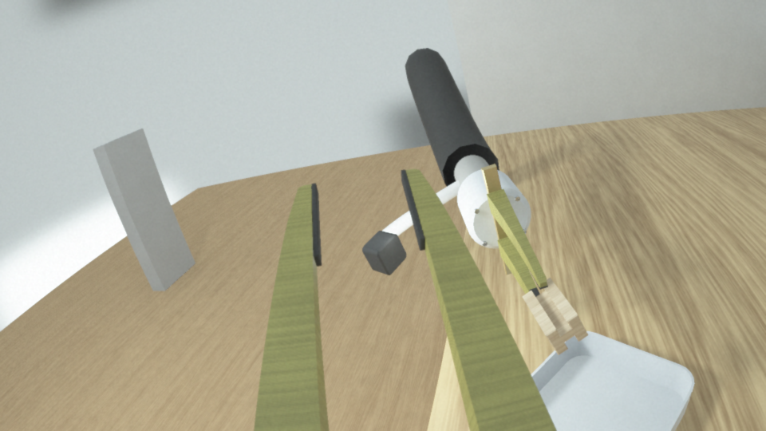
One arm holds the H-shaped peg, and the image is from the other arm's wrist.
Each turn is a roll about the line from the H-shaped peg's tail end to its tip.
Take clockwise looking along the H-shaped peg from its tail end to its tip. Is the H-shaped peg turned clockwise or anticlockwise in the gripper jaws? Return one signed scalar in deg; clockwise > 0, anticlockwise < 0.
+18
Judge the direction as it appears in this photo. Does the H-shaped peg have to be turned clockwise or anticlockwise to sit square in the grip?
Clockwise
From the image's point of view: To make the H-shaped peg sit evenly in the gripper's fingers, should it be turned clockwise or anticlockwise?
Clockwise
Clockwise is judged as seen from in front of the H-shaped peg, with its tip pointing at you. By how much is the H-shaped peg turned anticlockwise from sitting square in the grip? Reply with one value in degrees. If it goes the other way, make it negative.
+18
